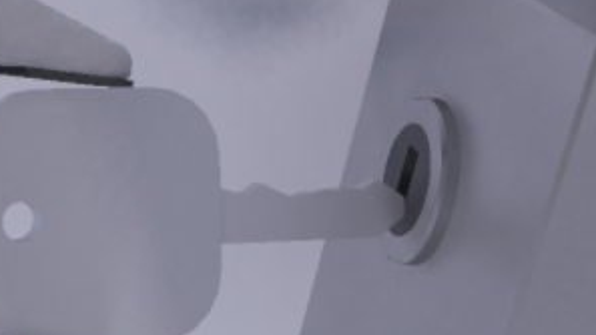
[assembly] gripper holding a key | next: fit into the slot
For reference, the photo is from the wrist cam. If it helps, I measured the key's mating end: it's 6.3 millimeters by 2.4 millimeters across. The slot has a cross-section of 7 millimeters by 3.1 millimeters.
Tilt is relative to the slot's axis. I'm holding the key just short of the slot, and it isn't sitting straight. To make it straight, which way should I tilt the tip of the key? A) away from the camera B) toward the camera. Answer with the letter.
B
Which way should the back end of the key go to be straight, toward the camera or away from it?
Away from the camera, by 5°.
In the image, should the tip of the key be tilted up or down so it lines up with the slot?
down
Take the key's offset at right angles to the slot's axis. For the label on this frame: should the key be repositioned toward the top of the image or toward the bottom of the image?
Top
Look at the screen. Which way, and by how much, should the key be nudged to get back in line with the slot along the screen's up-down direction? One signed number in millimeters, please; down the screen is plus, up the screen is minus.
-2.9 mm
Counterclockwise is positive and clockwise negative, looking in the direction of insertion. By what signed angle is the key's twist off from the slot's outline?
+18°
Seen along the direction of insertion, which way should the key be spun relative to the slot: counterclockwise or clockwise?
It should be spun clockwise.
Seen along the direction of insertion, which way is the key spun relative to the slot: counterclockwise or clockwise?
It's spun counterclockwise.
